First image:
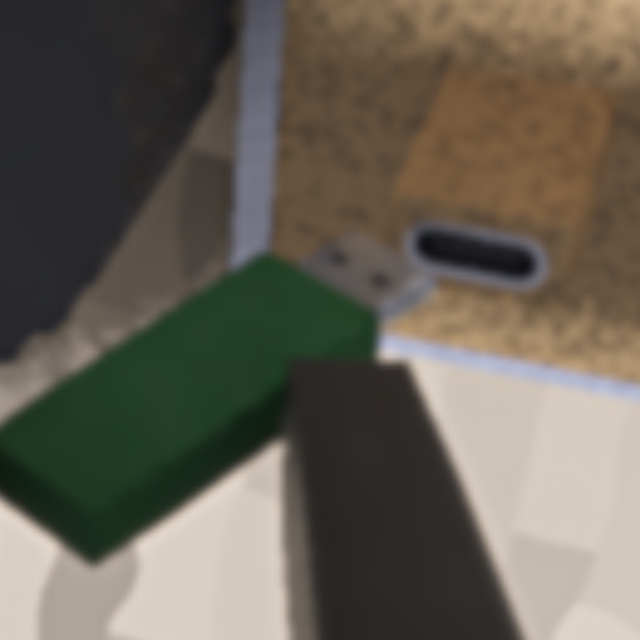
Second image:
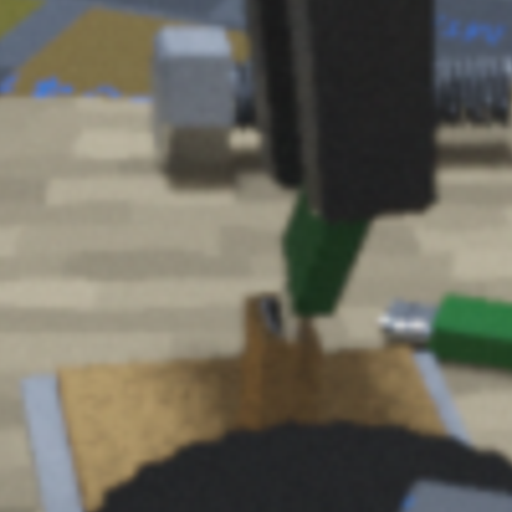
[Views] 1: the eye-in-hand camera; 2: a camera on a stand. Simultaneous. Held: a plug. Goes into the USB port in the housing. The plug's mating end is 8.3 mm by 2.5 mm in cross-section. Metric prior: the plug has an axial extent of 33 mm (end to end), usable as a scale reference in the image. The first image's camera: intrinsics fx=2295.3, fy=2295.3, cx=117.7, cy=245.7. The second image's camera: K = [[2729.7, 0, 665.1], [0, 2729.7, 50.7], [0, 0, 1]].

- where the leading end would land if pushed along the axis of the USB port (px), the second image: [291, 337]
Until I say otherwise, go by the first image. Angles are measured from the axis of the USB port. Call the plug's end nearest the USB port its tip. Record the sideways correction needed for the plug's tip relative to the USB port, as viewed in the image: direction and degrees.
Left, 25°
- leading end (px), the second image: [292, 314]
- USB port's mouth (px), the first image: [475, 254]
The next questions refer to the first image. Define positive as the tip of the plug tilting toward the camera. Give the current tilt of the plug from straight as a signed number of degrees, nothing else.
13
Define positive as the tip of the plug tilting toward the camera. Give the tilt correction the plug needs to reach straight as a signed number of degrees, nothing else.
-13
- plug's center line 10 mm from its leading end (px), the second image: [312, 263]
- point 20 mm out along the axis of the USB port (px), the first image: [413, 417]
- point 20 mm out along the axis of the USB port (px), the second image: [291, 158]
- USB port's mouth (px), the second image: [283, 315]
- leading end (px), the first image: [391, 262]
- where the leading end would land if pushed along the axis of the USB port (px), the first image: [401, 240]
